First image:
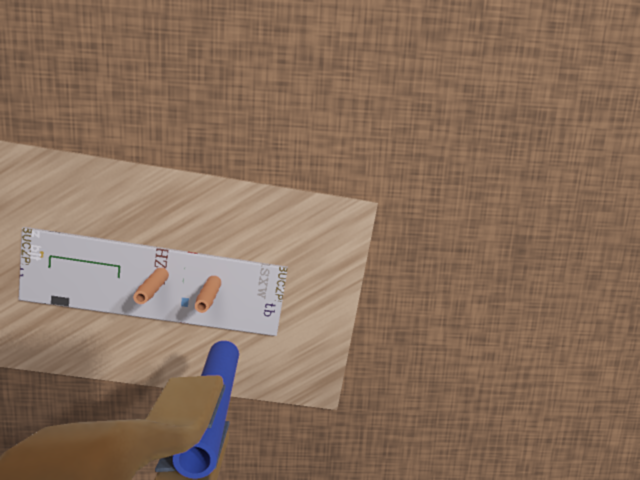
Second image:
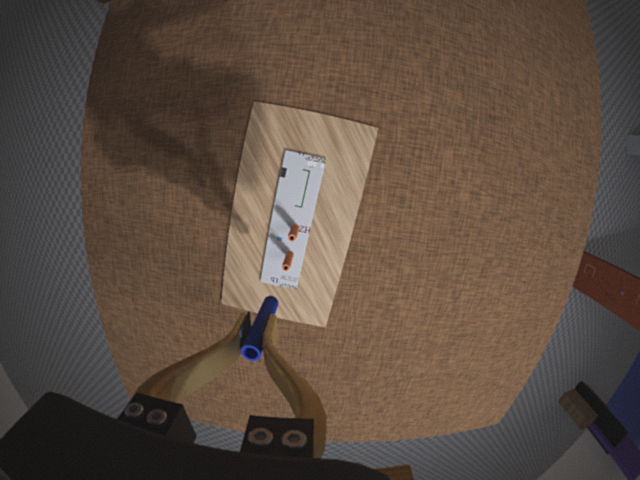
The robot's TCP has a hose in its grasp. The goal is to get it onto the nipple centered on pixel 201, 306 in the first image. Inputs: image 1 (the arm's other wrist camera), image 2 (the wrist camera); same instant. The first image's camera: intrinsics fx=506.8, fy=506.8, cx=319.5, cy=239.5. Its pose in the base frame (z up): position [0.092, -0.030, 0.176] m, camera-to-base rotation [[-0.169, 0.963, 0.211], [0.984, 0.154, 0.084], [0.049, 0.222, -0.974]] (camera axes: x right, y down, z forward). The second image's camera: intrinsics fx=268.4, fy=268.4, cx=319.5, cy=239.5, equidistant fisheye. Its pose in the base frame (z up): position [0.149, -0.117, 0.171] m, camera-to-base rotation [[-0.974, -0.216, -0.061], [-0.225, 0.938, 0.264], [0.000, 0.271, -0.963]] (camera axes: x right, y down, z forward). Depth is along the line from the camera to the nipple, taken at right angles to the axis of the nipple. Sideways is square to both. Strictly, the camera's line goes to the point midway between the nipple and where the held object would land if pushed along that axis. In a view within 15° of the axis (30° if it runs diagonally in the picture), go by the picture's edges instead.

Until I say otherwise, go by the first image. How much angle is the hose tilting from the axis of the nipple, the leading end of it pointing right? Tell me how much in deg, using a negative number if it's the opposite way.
-0.9
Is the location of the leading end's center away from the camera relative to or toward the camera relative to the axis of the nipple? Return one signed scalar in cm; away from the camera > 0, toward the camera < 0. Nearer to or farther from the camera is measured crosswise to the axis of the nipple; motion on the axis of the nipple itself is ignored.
0.03
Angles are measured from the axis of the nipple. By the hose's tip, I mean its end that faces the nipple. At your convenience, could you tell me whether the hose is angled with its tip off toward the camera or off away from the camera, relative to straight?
Toward
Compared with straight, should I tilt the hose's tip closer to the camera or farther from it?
Farther from the camera.
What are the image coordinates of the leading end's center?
[224, 353]
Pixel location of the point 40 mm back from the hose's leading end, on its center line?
[199, 442]
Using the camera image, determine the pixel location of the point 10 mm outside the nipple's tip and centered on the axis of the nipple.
[196, 317]
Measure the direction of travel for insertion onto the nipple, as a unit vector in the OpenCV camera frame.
[-0.05, -0.22, 0.97]
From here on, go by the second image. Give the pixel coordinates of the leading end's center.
[271, 302]
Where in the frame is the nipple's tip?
[285, 268]
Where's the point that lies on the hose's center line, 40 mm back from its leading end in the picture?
[253, 345]
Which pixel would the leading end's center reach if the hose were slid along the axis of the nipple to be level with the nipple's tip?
[277, 282]
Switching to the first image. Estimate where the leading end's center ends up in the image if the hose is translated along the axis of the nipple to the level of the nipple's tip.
[234, 319]
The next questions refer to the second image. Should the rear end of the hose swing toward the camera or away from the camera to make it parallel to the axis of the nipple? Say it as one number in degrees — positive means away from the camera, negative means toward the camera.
-0.7
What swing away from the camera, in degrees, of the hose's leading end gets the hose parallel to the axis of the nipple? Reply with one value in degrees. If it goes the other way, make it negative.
0.7
